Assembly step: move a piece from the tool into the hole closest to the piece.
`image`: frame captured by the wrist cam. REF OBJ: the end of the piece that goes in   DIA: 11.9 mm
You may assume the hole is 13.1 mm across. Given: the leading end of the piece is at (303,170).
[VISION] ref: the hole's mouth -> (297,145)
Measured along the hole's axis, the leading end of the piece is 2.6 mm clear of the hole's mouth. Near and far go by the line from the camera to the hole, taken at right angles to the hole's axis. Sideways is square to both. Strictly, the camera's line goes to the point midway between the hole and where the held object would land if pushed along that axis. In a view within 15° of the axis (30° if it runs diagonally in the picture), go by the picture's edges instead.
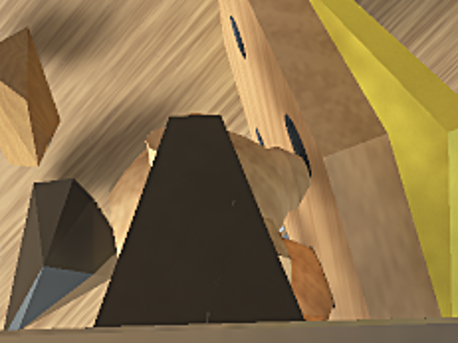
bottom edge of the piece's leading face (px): (309,186)
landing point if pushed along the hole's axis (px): (315,166)

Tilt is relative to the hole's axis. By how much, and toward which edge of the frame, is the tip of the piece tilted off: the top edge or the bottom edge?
2° toward the bottom edge

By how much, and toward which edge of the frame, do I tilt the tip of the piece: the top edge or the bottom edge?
2° toward the top edge
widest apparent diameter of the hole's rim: 63 px
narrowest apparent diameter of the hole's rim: 10 px
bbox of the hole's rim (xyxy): [285, 116, 310, 175]
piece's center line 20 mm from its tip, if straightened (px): (212,204)

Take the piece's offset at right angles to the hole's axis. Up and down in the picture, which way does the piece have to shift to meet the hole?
Up

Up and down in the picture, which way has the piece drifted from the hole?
Down

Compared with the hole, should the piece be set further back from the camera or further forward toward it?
Further back

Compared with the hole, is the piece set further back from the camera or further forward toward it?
Further forward
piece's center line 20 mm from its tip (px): (212,200)
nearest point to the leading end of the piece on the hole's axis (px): (286,149)
